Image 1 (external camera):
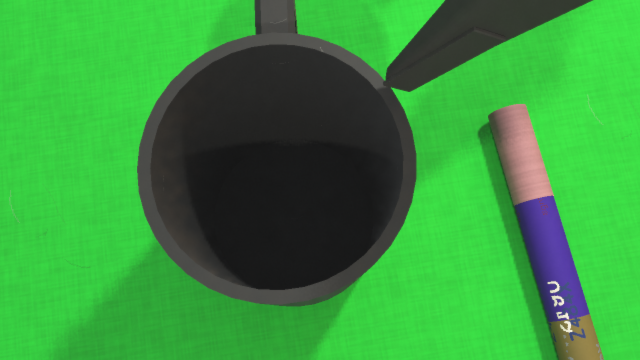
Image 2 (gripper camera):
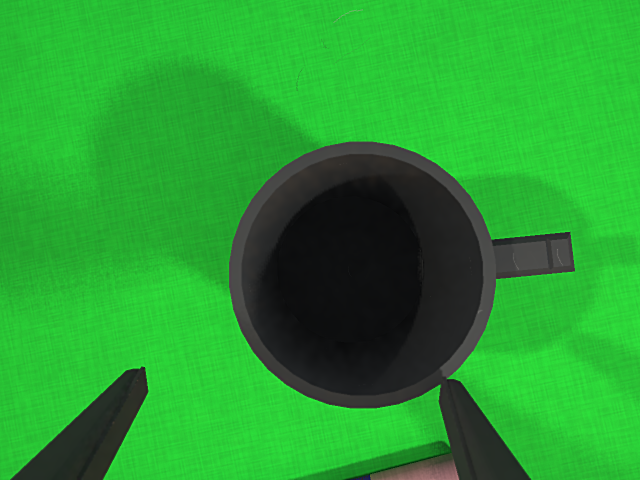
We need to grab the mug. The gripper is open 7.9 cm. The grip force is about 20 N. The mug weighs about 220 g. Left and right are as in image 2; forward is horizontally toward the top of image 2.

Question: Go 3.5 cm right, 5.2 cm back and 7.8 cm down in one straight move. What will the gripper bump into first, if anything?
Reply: Nothing
